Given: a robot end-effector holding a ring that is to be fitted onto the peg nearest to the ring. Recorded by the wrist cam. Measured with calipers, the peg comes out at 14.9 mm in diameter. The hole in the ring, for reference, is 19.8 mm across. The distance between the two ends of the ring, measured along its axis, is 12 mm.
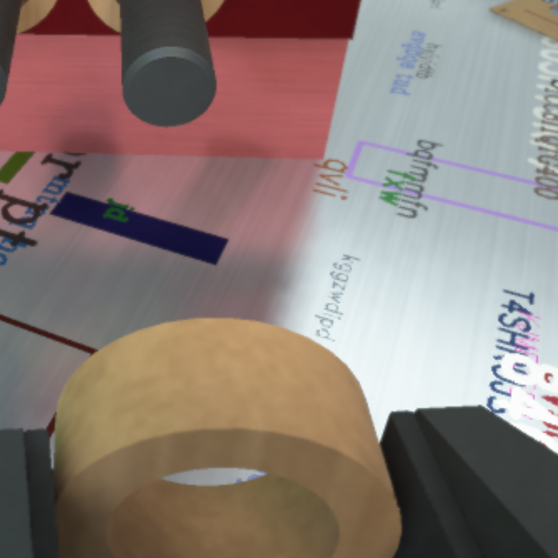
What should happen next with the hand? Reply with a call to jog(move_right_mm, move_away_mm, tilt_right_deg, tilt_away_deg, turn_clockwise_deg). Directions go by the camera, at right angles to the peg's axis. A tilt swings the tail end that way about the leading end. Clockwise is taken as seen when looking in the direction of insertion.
jog(-0.3, 2.4, 0, 0, 0)
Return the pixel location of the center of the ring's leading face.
(208, 424)
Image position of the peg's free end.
(169, 91)
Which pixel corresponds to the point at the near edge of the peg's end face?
(165, 57)
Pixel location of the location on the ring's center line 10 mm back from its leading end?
(218, 516)
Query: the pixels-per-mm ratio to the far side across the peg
5.4
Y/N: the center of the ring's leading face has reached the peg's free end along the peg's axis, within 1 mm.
no
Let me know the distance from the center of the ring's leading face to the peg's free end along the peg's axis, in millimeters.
66
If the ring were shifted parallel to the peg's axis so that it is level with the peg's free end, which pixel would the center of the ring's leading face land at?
(170, 78)
